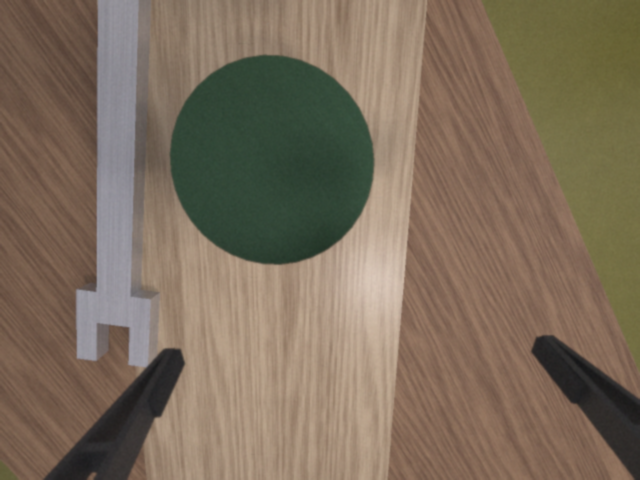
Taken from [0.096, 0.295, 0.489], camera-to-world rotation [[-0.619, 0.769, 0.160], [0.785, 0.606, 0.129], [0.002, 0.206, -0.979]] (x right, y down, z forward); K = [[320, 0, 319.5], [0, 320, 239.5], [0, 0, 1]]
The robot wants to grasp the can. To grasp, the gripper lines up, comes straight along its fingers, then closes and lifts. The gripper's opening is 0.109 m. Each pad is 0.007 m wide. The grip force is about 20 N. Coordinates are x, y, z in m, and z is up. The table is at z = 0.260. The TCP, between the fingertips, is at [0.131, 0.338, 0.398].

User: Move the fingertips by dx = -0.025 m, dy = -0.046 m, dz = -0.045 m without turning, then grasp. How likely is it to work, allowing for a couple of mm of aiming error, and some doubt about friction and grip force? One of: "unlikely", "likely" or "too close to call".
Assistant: likely

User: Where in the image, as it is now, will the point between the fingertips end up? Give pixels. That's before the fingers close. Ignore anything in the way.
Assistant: [299, 187]
